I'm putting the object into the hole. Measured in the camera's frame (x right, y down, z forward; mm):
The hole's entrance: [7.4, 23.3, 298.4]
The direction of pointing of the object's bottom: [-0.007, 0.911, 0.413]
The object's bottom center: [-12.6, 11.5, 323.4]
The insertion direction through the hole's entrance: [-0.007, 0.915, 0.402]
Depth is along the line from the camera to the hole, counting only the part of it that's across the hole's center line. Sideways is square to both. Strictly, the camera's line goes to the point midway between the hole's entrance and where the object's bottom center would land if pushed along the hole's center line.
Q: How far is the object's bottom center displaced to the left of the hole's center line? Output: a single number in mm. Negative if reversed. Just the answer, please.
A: 19.9
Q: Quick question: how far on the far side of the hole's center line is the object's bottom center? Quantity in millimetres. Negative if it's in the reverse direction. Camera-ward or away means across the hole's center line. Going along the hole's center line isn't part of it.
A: 27.8
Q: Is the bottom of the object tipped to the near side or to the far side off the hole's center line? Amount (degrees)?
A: 1° to the far side
